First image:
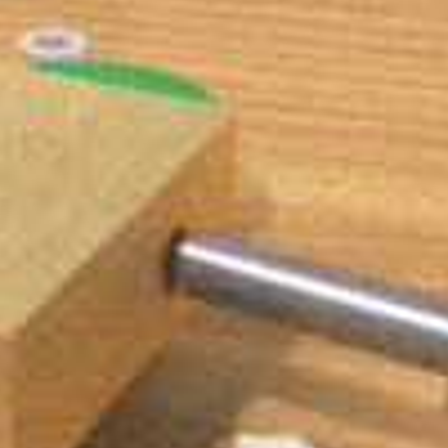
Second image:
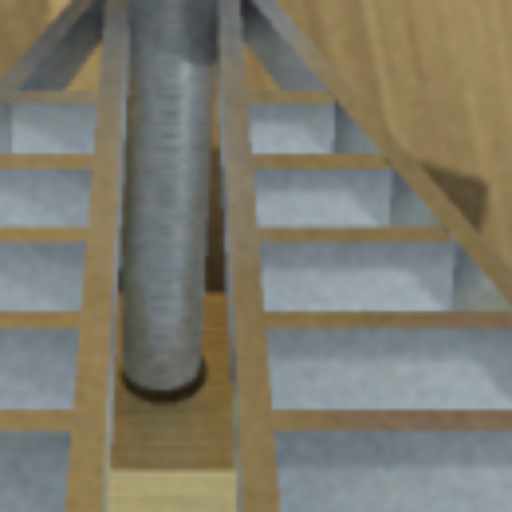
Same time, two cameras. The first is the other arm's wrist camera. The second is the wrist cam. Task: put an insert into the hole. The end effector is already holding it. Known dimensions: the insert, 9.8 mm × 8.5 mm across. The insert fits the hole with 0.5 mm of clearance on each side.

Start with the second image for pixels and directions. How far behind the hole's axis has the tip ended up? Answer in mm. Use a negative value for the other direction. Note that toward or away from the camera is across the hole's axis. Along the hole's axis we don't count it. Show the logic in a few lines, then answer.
The second image: tip at (160, 363), hole at (164, 371)
The first image: tip at (187, 256), hole at (174, 259)
Let g be the gap along the axis, d the offset away from the second image's camera, and s the offset to the right in the second image
s ≈ -0.4 mm
In the second image it looks 0.8 mm out along the axis: 0.69 g + 0.72 d = 0.8
In the first image it looks -0.7 mm across the axis (down is positive): 0.85 d + 0.52 s = -0.7
Solving: g = 1.8 mm, d = -0.6 mm
So: -0.6
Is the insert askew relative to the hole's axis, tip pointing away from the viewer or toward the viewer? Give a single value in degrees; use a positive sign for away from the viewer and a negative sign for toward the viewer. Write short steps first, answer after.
Tip at (160, 363)
30 mm back along its center line: (168, 135)
If it were straight, that would be at (159, 143)
The difference has a component of 8.2 px away from the viewer
At about 6.46 px/mm, that's 8.2 / 6.46 = 1.3 mm
Its rear end leans asin(1.3 / 30) = 2° that way, so its tip points toward the viewer
So: -2
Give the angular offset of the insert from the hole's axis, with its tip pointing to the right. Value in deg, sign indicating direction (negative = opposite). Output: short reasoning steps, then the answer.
Tip at (160, 363)
30 mm back along its center line: (168, 135)
If it were straight, that would be at (159, 143)
The difference has a component of 9.4 px to the right
At about 10.24 px/mm, that's 9.4 / 10.24 = 0.9 mm
Its rear end leans asin(0.9 / 30) = 2° that way, so its tip points to the left
So: -2
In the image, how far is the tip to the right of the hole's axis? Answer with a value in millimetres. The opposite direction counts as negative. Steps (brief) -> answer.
Tip at (160, 363), hole at (164, 371)
Gap along the axis ≈ 1.8 mm
Pushed straight in, it lands at (160, 375)
Its miss has a component of 3.4 px to the left
Scale that way ≈ 9.32 px/mm
Offset = 3.4 / 9.32 = 0.4 mm
So: -0.4
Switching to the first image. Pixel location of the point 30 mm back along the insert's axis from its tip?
(400, 319)
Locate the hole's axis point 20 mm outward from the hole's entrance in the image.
(314, 292)
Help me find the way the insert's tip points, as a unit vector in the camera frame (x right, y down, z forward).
[-0.86, -0.27, 0.44]
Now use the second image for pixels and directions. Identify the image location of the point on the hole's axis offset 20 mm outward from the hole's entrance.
(163, 230)
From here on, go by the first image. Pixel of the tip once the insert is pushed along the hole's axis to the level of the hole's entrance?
(175, 253)
